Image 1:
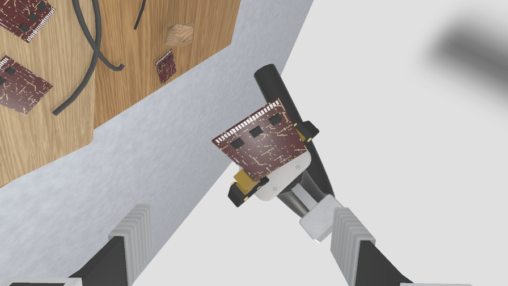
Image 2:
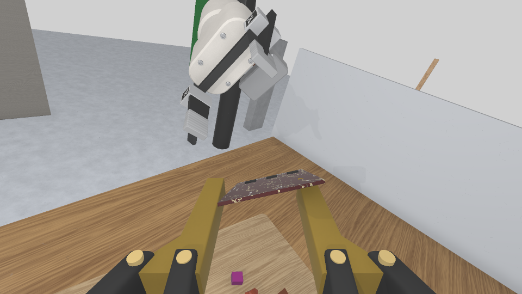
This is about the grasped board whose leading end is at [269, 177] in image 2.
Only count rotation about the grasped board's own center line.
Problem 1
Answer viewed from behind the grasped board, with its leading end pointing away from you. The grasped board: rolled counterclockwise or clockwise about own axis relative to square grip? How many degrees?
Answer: 13° counterclockwise
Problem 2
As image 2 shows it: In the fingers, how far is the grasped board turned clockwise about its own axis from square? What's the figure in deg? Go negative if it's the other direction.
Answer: -13
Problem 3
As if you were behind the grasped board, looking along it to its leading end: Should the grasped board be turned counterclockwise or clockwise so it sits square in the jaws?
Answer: Clockwise
